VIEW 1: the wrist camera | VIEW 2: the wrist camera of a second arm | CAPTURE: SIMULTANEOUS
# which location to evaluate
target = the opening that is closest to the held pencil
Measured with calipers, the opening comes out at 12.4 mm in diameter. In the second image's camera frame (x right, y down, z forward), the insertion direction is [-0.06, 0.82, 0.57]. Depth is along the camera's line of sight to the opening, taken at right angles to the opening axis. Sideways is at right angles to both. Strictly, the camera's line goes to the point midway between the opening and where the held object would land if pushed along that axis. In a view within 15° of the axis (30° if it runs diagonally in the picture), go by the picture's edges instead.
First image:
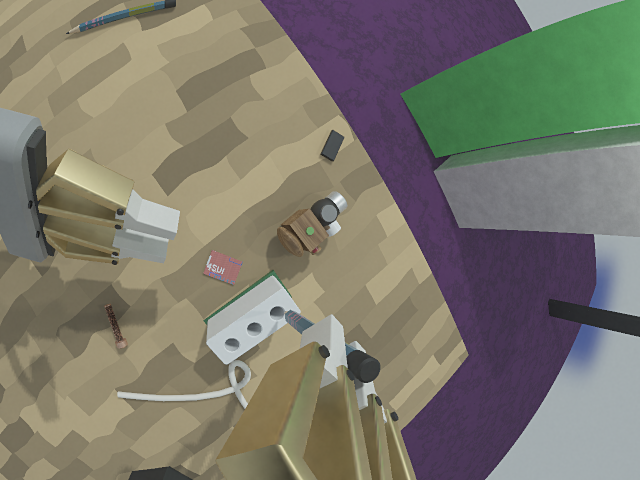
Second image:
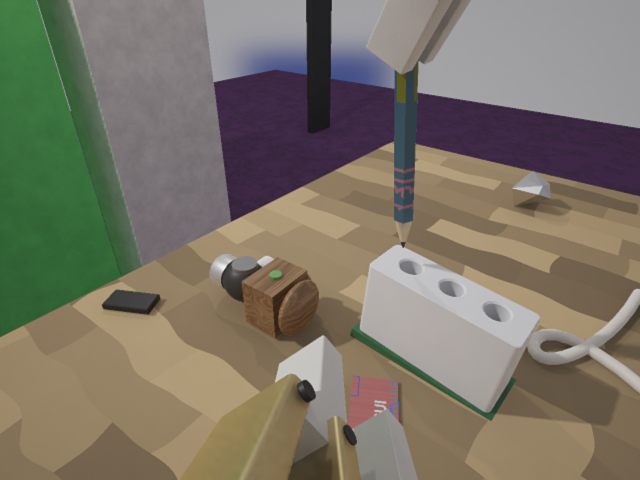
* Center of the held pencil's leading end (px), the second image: (403, 247)
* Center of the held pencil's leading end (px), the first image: (285, 312)
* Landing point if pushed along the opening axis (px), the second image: (399, 262)
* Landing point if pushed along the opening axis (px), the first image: (282, 307)
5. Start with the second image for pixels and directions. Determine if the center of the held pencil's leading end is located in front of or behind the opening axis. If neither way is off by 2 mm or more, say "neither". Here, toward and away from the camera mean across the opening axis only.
neither
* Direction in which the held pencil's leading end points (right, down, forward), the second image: [0.10, 0.81, 0.58]
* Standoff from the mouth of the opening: 10 mm
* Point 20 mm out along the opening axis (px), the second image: (418, 235)
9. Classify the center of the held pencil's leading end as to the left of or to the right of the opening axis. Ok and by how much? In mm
6 mm left
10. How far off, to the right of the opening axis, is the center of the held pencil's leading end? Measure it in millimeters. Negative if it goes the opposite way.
-6
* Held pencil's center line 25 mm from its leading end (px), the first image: (293, 318)
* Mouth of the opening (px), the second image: (411, 266)
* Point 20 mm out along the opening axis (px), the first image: (282, 322)
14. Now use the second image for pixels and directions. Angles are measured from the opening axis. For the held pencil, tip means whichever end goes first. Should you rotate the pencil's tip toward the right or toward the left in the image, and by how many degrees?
Toward the left, 8.5°
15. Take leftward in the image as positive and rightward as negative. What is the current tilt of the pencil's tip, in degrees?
-8.5°
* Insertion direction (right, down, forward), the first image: [-0.33, -0.10, 0.94]
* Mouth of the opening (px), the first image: (277, 313)
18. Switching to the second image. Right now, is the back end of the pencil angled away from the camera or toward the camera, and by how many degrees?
Toward the camera, 3.4 degrees
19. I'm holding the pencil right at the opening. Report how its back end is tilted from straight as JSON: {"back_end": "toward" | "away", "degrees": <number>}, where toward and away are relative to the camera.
{"back_end": "toward", "degrees": 3.4}
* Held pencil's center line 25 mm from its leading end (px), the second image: (403, 206)
